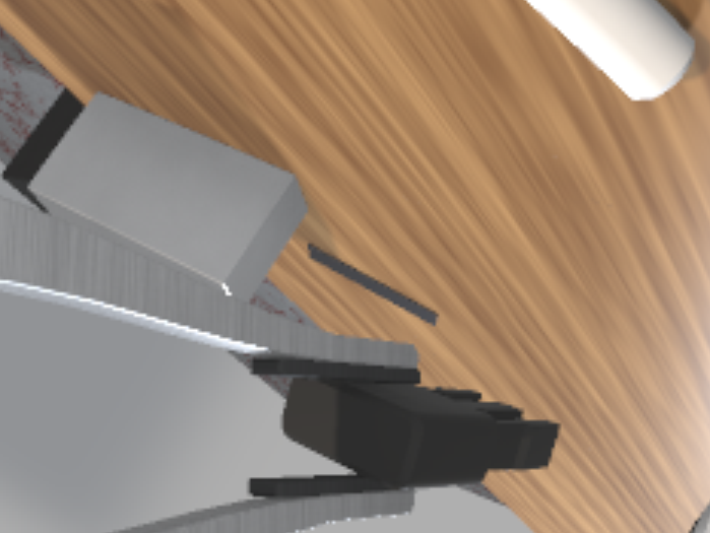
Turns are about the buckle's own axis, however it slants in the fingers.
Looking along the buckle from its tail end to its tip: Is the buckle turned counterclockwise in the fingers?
No
